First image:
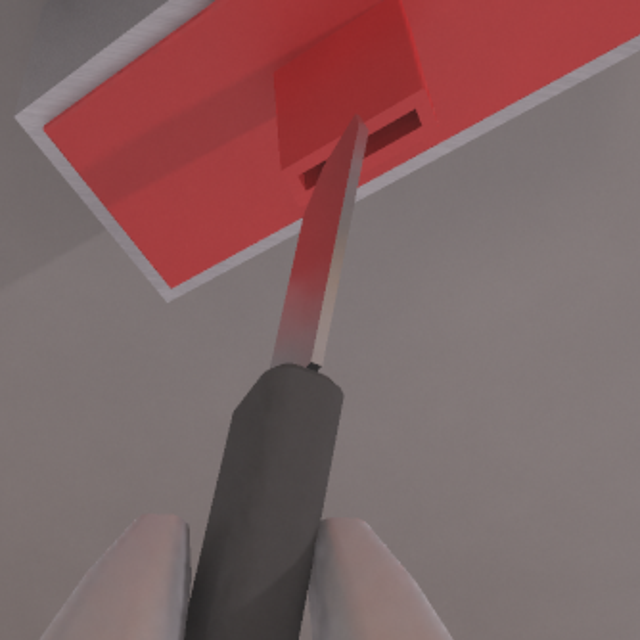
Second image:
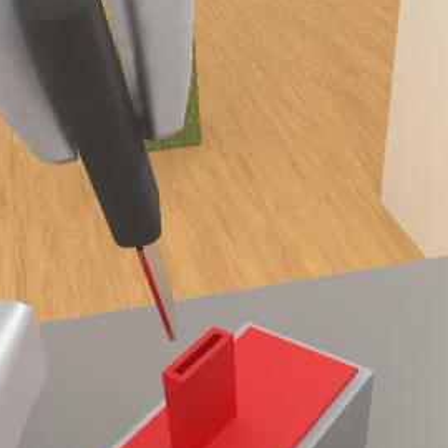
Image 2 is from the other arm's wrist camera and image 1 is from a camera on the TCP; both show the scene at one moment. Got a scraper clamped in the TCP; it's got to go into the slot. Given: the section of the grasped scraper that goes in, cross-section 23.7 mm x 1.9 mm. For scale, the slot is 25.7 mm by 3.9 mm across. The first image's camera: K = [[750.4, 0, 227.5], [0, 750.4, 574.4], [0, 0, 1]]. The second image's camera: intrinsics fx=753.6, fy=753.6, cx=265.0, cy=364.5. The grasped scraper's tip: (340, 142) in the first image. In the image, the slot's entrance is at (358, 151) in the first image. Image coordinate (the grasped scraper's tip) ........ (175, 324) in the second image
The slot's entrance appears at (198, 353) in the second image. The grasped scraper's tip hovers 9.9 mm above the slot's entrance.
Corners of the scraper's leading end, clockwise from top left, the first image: (355, 113), (359, 115), (327, 169), (322, 167)
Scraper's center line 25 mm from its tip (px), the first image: (317, 251)
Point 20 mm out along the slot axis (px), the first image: (368, 210)
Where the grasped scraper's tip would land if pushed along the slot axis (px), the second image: (177, 346)
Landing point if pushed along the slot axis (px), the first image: (336, 114)
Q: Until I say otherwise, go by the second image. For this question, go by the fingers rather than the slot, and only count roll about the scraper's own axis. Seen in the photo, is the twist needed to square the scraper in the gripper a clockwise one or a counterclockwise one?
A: It's a counterclockwise twist.
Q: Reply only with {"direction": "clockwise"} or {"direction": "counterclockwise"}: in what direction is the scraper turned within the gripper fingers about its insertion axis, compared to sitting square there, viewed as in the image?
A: {"direction": "clockwise"}
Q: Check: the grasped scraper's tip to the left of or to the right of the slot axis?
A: Left
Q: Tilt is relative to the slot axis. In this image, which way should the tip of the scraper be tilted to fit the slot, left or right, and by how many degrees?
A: Left, 7 degrees
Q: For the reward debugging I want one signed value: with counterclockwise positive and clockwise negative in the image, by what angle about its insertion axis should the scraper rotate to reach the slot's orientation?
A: -39°
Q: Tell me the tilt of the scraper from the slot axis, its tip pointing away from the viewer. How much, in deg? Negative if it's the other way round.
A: 18
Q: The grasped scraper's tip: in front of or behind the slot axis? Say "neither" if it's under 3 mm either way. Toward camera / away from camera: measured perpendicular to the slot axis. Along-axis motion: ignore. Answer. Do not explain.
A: Behind
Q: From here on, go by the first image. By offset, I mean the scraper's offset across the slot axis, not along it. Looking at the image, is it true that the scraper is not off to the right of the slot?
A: Yes
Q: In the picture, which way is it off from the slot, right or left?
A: left
